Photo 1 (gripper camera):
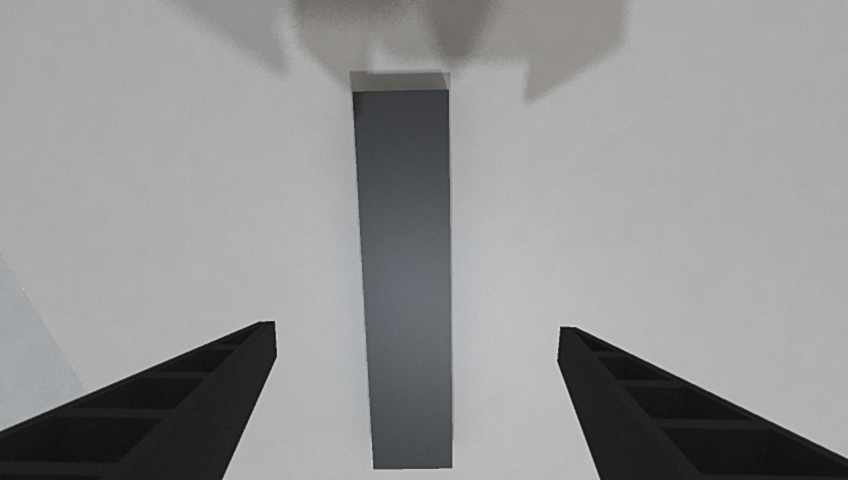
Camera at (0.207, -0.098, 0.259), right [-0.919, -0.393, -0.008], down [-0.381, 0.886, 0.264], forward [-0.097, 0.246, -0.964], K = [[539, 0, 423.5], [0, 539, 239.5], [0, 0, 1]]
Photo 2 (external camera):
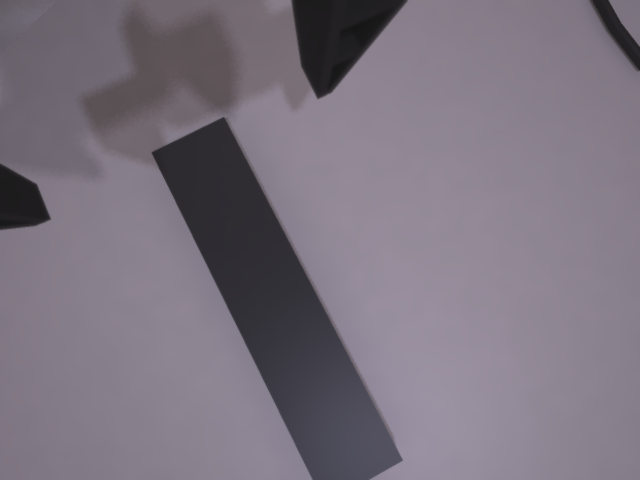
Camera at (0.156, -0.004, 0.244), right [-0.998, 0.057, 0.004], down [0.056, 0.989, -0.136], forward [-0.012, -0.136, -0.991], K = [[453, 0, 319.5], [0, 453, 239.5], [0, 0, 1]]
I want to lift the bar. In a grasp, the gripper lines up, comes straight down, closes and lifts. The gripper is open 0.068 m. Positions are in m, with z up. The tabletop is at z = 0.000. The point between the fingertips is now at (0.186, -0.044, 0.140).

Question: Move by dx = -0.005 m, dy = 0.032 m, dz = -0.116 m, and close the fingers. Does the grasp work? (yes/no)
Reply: no

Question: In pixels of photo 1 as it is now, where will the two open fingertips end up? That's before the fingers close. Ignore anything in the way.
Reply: (332, 290) and (478, 293)

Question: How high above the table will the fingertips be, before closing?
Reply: 0.024 m
